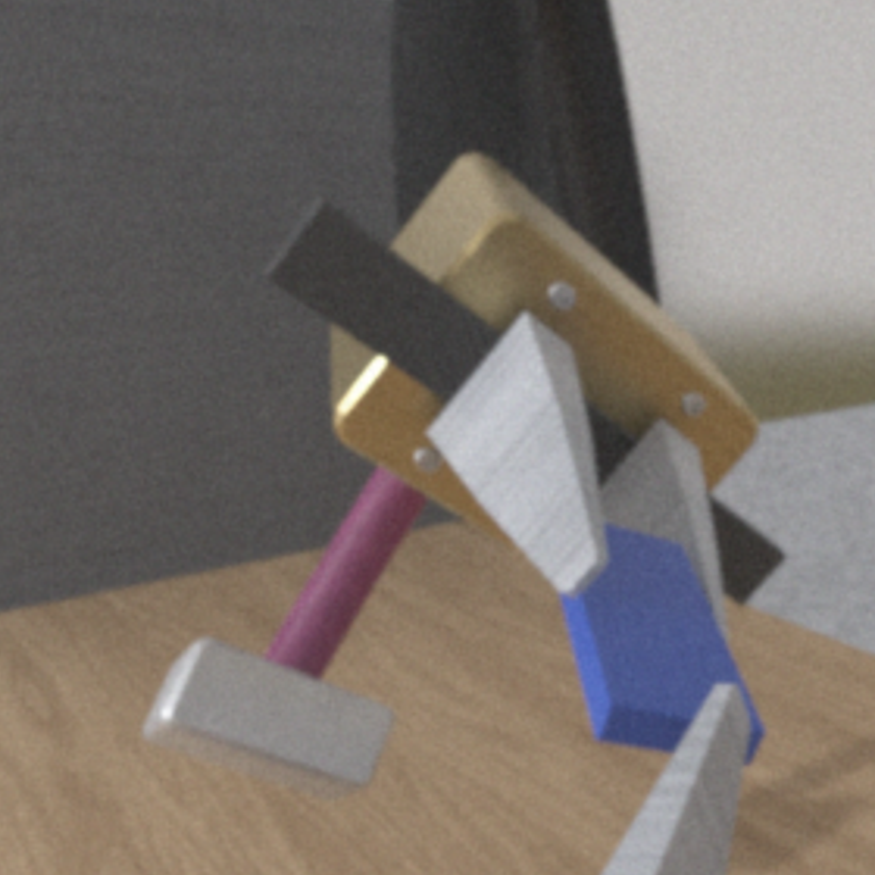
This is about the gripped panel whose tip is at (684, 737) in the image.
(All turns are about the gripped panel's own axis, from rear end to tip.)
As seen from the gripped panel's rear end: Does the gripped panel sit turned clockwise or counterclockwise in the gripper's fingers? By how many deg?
Clockwise, 21°
